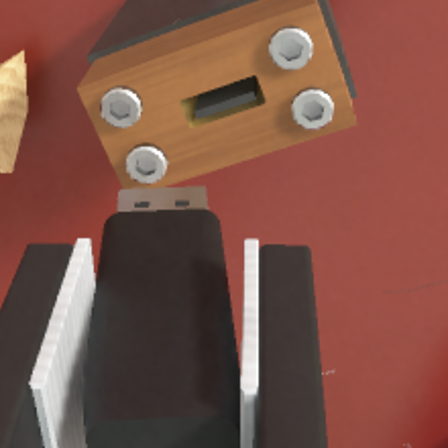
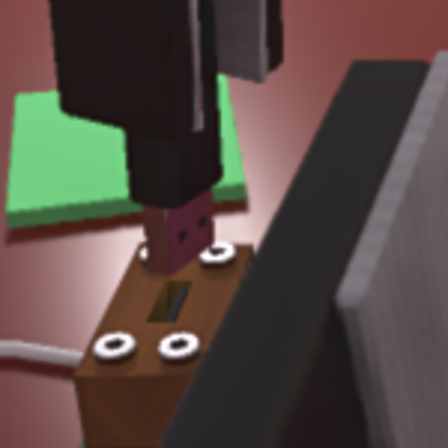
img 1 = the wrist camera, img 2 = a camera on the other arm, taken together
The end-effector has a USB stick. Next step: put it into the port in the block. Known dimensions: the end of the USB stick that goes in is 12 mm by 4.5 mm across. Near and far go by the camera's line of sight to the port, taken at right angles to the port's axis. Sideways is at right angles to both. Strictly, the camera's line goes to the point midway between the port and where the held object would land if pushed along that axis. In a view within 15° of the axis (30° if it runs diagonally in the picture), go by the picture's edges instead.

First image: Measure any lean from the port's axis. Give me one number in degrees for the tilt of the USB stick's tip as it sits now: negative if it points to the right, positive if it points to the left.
+6°
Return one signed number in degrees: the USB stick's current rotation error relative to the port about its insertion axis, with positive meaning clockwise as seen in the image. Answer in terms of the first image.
20
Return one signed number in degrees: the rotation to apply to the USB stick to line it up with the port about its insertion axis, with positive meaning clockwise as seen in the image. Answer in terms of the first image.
-20
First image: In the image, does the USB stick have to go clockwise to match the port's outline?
No.
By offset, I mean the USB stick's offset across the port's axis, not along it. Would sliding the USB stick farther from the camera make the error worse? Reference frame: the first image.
Yes
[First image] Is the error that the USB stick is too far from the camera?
Yes
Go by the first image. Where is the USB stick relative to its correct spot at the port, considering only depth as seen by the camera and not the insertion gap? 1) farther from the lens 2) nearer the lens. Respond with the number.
1
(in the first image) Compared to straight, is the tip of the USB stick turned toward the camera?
No
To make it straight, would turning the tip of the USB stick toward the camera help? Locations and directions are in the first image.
Yes
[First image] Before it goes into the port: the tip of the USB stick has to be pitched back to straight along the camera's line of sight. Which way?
Toward the lens
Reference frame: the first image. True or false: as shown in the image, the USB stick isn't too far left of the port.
False
